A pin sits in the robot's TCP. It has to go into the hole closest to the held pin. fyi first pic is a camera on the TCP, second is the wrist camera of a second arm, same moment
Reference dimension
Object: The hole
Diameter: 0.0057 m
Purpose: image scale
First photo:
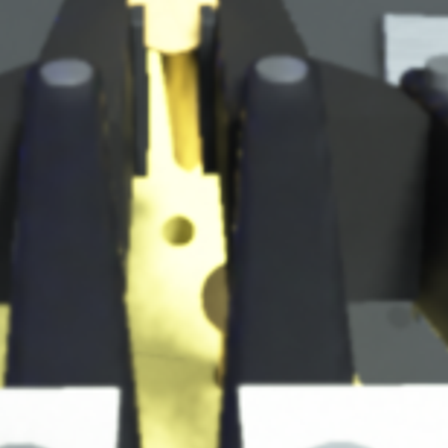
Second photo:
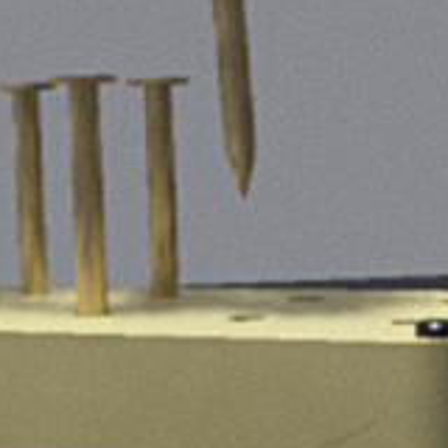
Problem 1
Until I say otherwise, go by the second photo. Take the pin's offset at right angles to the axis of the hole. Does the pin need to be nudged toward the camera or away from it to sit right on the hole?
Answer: Away from it
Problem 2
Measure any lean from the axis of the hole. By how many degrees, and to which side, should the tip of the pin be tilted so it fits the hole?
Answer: 3° to the left
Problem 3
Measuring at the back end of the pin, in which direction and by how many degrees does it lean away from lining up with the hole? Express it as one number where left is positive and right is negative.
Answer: +3°
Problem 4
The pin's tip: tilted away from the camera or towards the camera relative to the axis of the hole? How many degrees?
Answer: towards, 5 degrees
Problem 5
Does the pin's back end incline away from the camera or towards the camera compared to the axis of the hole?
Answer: away
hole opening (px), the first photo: (178, 230)
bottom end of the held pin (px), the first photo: (189, 171)
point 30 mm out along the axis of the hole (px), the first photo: (175, 147)
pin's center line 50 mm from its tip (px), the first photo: (173, 22)
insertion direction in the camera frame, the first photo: [0.04, 0.56, 0.83]
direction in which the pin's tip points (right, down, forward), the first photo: [0.07, 0.48, 0.88]
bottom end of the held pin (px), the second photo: (244, 197)
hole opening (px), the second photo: (245, 318)
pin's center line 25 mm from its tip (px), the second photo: (229, 17)
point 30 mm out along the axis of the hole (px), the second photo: (238, 104)
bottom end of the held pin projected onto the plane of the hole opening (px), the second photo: (248, 321)
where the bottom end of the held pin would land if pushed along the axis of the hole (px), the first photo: (190, 217)
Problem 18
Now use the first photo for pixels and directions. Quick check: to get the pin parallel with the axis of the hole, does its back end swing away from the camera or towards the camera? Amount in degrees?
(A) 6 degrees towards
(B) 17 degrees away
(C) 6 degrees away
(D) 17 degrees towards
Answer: C
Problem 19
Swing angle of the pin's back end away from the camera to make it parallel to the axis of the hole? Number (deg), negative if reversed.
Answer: 6
